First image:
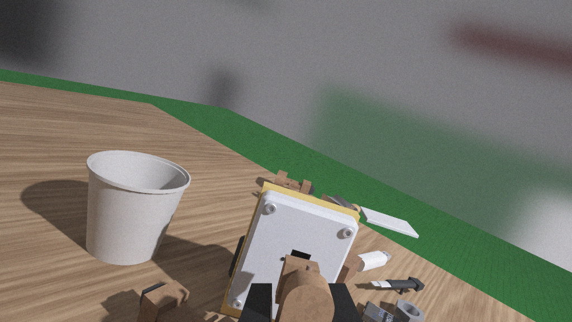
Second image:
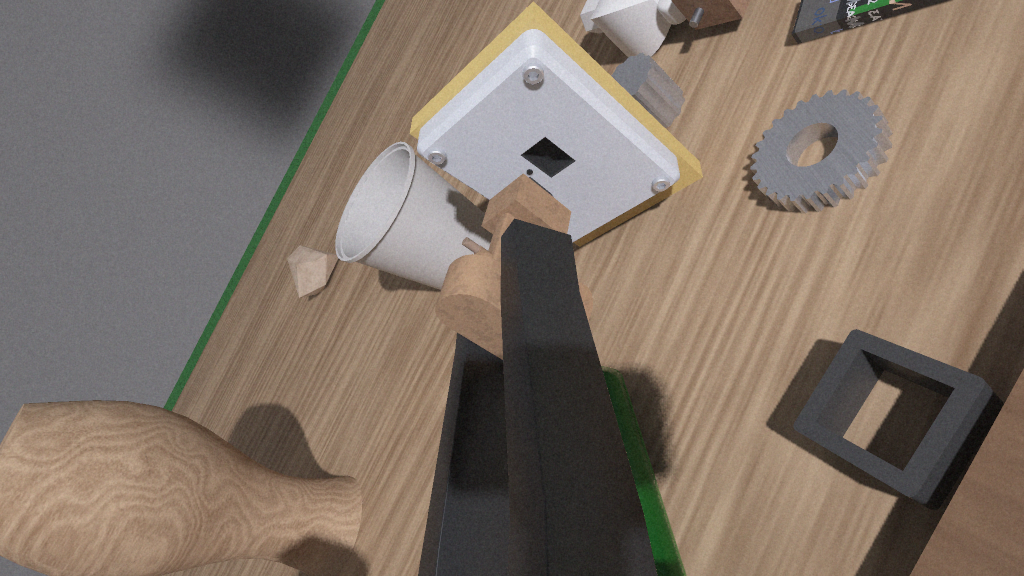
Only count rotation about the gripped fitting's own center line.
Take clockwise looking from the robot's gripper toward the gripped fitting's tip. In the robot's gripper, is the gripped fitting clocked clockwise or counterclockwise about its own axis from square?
Clockwise
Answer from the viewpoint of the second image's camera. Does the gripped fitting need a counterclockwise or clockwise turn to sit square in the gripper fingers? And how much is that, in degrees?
15 degrees counterclockwise
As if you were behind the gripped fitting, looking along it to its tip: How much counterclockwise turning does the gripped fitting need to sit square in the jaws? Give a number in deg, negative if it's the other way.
15
